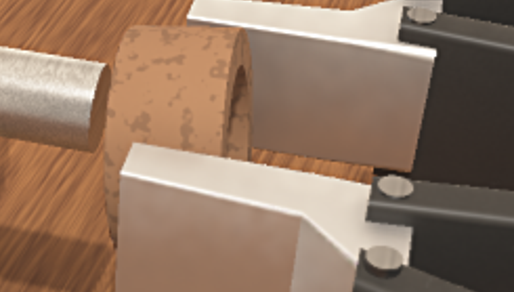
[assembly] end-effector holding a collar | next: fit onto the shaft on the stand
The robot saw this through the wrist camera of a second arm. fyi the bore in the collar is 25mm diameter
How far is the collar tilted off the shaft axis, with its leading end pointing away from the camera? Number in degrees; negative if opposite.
2

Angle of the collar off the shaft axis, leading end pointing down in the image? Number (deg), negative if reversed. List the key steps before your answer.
Leading end at [129, 142]
10 mm back along its center line: [193, 144]
If it were straight, that would be at [192, 153]
The difference has a component of 8.3 px up in the image
At about 6.48 px/mm, that's 8.3 / 6.48 = 1.3 mm
Its tail end leans asin(1.3 / 10) = 7° that way, so its leading end points down in the image
Final answer: 7

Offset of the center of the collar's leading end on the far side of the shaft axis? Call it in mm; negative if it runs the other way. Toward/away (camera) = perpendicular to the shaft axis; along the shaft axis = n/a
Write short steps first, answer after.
Leading end at [129, 142], shaft at [100, 108]
Gap along the axis ≈ 4.9 mm
Pushed straight on, it lands at [99, 136]
Its miss has a component of 3.8 px farther from the camera
Scale that way ≈ 1.23 px/mm
Offset = 3.8 / 1.23 = 3.1 mm
Final answer: 3.1

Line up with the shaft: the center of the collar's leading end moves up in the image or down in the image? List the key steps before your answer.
Leading end at [129, 142], shaft at [100, 108]
Gap along the axis ≈ 4.9 mm
Pushed straight on, it lands at [99, 136]
Its miss has a component of 27.6 px down in the image
Scale that way ≈ 6.42 px/mm
Offset = 27.6 / 6.42 = 4.3 mm
Final answer: Up
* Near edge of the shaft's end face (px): [91, 106]
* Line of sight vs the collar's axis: 78 degrees
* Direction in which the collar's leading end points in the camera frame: [-0.96, -0.05, 0.27]
